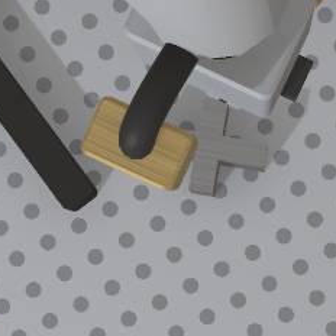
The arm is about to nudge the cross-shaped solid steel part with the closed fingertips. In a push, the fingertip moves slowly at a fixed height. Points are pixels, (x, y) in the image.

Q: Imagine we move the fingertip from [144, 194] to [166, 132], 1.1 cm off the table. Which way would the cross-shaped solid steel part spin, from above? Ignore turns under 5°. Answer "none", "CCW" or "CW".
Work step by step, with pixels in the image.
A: In the image, it goes mostly up.
The center of mass is at [209, 148].
The push's line passes left of the center of mass.
Pushing up, left of the center of mass, turns it clockwise.
Answer: CW
